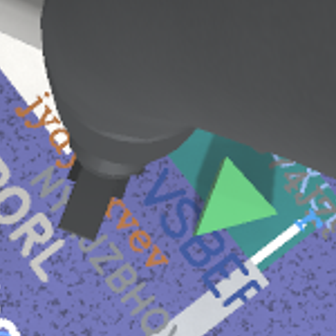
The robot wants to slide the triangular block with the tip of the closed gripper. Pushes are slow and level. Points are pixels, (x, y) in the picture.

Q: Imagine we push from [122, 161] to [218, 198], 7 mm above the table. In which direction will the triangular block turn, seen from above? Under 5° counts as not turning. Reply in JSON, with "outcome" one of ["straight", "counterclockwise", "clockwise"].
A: {"outcome": "straight"}
